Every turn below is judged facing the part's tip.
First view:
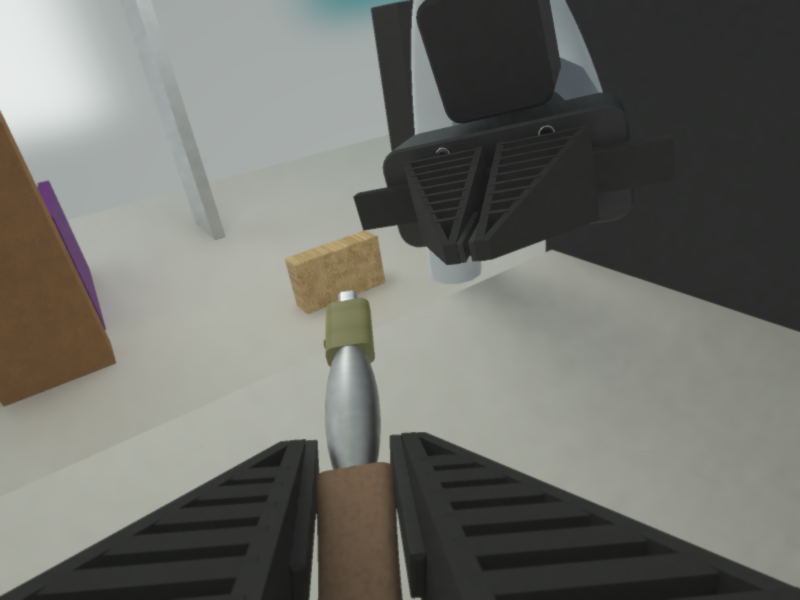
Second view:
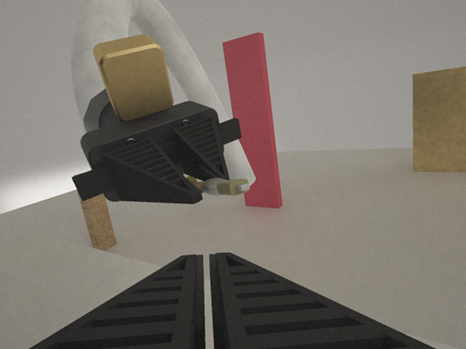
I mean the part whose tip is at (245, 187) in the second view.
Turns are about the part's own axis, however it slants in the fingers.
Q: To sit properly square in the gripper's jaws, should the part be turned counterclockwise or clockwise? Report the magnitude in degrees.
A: counterclockwise, 9 degrees
